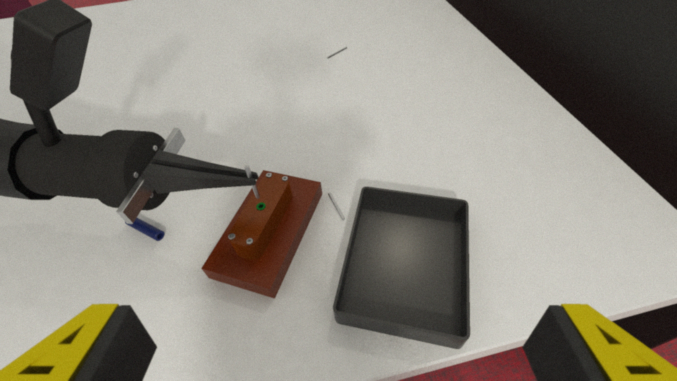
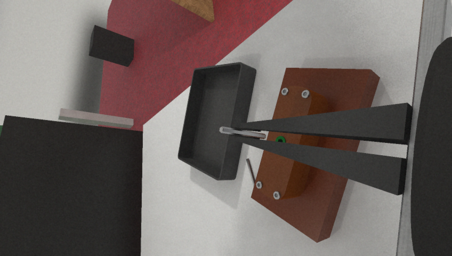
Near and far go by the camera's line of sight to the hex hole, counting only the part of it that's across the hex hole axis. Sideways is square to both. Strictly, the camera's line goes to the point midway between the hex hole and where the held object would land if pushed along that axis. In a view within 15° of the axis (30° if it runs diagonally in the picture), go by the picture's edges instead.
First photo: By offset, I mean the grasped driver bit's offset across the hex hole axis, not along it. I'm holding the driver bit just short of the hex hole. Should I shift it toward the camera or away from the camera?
I should shift it away from the camera.
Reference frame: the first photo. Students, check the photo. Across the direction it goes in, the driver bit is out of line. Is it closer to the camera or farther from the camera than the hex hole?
Closer
